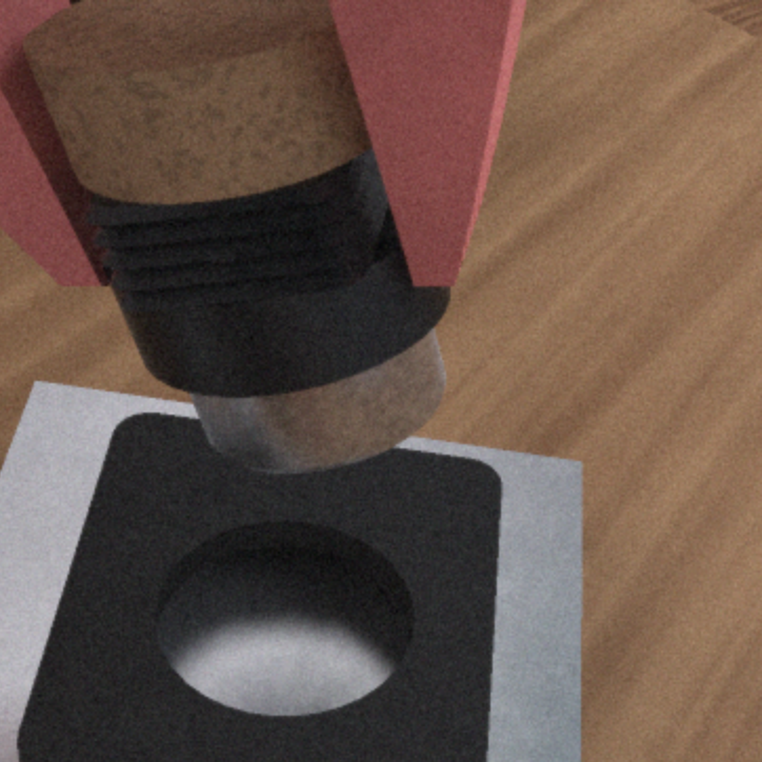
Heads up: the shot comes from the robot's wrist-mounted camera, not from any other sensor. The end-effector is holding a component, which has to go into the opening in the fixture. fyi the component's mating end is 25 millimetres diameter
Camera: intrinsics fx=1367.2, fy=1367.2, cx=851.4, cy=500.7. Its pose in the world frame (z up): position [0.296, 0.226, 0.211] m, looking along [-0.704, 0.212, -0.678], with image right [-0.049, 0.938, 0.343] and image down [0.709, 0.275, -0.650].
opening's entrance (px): (289, 613)
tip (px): (330, 407)
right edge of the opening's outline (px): (414, 622)
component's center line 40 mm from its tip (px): (205, 36)
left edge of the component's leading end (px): (215, 426)
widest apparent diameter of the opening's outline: 259 px
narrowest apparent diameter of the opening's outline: 194 px
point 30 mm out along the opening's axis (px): (308, 437)
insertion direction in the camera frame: [-0.34, 0.65, 0.68]
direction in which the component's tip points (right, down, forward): [0.05, 0.79, 0.61]
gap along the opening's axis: 26.2 mm
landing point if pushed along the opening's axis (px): (312, 558)
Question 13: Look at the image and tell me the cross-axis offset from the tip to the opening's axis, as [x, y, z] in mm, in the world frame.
[8.5, 0.1, 0.0]
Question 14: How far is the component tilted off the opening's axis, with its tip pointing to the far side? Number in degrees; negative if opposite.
-13
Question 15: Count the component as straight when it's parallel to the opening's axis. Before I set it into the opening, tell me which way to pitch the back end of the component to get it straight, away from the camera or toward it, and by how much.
Toward the camera by 13°
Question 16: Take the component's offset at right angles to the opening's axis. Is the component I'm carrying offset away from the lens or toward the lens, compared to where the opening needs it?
It's offset away from the lens.
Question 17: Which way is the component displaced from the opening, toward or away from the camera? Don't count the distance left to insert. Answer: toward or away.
away
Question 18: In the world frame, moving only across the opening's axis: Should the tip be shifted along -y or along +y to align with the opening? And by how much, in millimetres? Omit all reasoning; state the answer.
+y, 0.1 mm
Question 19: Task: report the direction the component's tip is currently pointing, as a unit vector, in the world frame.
[0.13, 0.39, -0.91]
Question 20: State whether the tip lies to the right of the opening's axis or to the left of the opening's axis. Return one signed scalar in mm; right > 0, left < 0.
1.8
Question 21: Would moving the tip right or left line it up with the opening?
left
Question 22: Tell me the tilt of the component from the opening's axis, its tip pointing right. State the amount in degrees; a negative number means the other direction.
21
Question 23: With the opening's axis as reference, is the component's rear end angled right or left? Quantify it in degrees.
left, 21°
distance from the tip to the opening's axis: 8.5 mm
